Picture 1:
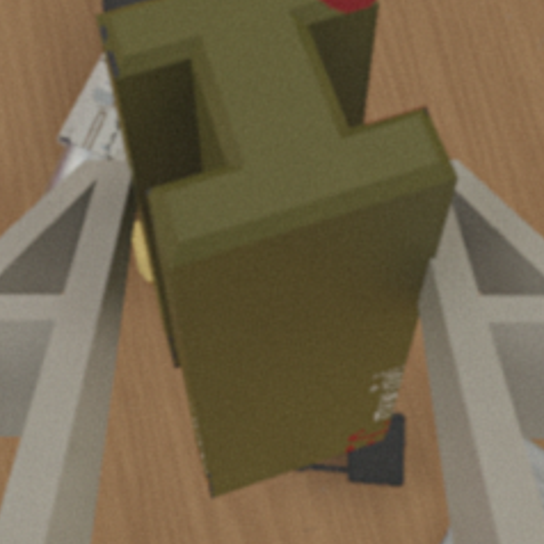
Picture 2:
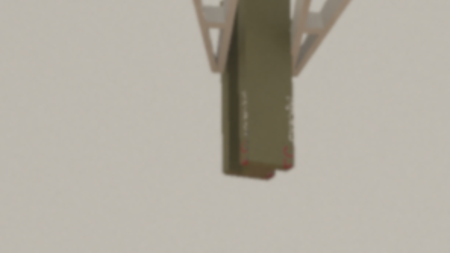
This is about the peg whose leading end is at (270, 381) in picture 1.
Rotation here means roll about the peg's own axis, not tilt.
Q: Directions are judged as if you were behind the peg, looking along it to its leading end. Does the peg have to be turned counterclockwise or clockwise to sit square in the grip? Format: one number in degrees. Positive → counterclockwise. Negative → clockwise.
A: -18.3

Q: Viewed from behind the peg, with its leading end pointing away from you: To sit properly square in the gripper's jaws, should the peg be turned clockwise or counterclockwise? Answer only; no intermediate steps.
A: clockwise
